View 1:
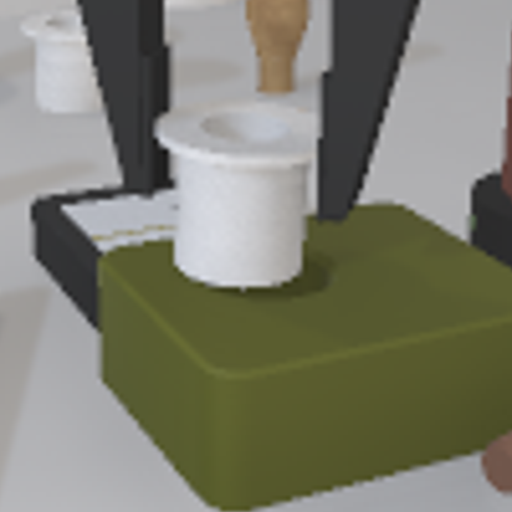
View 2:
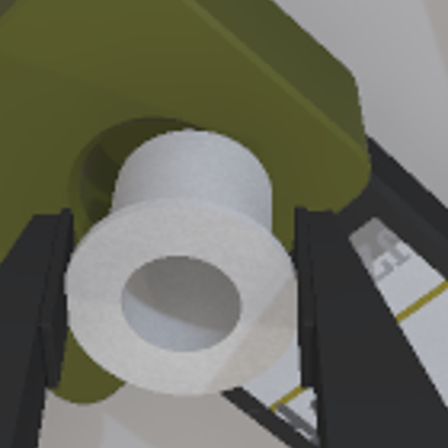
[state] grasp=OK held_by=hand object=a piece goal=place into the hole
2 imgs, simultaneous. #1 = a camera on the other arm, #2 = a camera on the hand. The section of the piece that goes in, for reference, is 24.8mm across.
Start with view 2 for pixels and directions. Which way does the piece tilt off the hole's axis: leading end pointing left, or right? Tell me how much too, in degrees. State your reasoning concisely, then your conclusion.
Leading end at [193, 198]
20 mm back along its center line: [184, 273]
If it were straight, that would be at [190, 273]
The difference has a component of 5.6 px left
At about 6.9 px/mm, that's 5.6 / 6.9 = 0.8 mm
Its back end leans asin(0.8 / 20) = 2° that way, so its leading end points right
Answer: right, 2 deg
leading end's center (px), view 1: [237, 260]
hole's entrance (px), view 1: [265, 268]
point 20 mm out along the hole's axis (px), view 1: [267, 171]
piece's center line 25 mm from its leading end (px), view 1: [244, 139]
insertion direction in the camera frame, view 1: [0.00, 0.95, 0.33]
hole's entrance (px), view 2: [156, 194]
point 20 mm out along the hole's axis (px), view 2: [150, 269]
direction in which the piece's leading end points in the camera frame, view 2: [0.10, -0.56, 0.82]
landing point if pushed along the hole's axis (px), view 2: [193, 196]
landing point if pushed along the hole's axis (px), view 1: [237, 264]
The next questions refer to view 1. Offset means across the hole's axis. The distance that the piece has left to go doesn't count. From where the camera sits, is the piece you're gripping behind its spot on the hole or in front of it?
Behind
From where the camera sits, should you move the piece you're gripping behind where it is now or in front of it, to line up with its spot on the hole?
In front
